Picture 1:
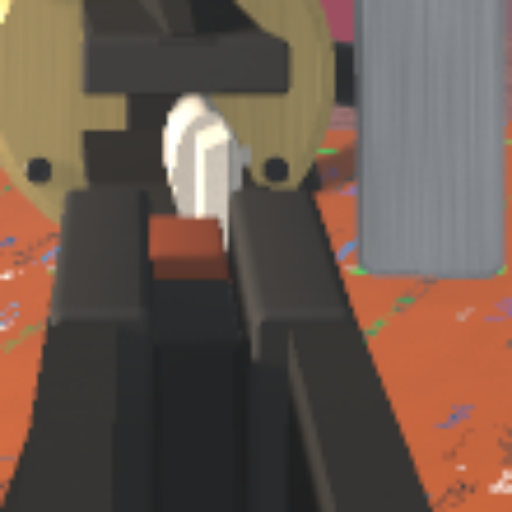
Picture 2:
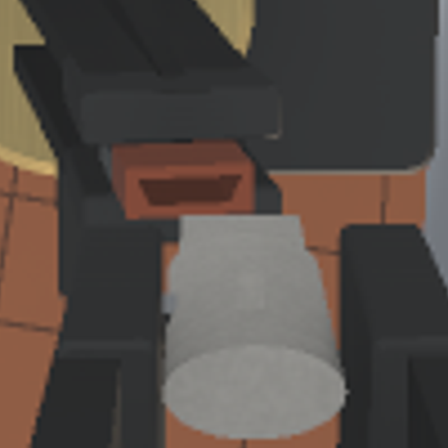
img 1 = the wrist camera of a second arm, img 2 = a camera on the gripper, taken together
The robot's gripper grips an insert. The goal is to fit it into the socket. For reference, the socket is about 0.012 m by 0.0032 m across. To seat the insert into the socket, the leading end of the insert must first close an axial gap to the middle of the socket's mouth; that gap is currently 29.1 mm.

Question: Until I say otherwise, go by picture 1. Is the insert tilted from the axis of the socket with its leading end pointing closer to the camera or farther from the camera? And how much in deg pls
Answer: Closer, 9 degrees

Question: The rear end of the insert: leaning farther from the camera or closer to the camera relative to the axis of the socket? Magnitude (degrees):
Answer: Farther, 9 degrees

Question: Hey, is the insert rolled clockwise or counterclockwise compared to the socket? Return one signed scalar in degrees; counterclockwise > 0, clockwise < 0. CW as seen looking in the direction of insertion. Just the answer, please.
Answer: 0

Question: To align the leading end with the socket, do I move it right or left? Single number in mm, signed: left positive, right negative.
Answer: 3.9

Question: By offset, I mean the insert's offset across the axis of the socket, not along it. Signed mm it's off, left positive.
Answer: -3.9 mm
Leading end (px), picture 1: (215, 194)
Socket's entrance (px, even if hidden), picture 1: (184, 302)
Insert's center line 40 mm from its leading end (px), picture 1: (195, 148)
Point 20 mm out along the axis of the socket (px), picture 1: (178, 226)
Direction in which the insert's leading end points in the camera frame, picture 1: [0.01, 0.01, -1.00]
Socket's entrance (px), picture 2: (190, 190)
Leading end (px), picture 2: (239, 228)
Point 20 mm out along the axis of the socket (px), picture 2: (220, 240)
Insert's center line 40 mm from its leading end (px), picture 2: (254, 385)
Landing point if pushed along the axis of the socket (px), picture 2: (192, 157)
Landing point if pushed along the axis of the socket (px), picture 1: (232, 299)

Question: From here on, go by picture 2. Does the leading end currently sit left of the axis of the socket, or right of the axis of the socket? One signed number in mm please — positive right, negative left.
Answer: 0.3
